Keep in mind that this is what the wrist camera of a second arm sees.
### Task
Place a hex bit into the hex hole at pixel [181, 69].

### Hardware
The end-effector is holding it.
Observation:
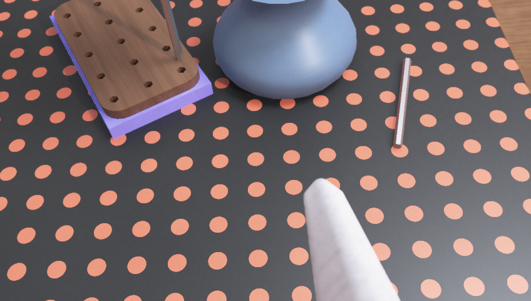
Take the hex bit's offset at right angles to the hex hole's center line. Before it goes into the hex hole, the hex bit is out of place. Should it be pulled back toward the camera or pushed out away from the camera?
Pulled back
